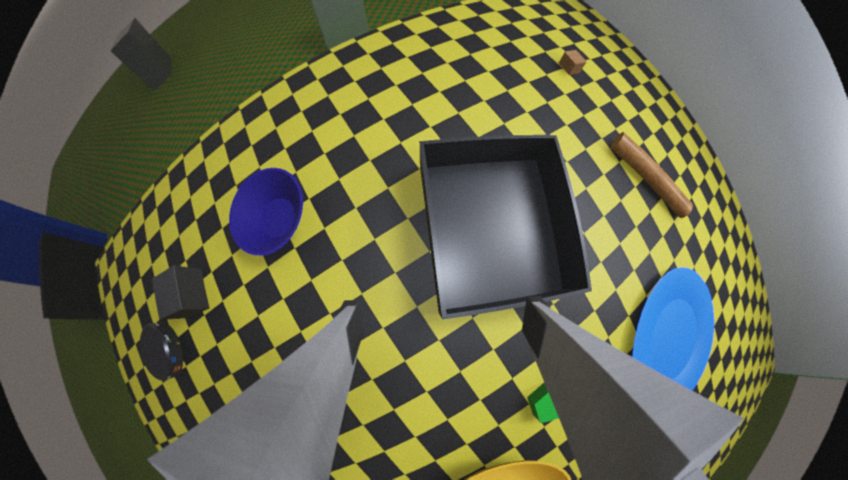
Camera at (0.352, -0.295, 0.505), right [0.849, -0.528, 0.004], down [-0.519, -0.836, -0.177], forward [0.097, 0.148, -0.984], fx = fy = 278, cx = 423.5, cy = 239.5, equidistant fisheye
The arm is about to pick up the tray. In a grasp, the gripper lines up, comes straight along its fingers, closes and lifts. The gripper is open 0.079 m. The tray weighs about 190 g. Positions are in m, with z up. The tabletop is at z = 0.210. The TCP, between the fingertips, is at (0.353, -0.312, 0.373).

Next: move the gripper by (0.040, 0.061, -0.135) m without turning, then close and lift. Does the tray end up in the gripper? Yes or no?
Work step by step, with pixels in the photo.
Open fingertips: (395, 229) and (474, 229)
Their height above the table: 0.029 m
Way in: clear.
The fingers overlap it by 0.037 m from their tips.
Width at the pads: 0.007 m
Once gripped, the pads press on it head-on.
Weight: about 190 g
Center of mass: (499, 224)
The pads can hold that.
Answer: Yes
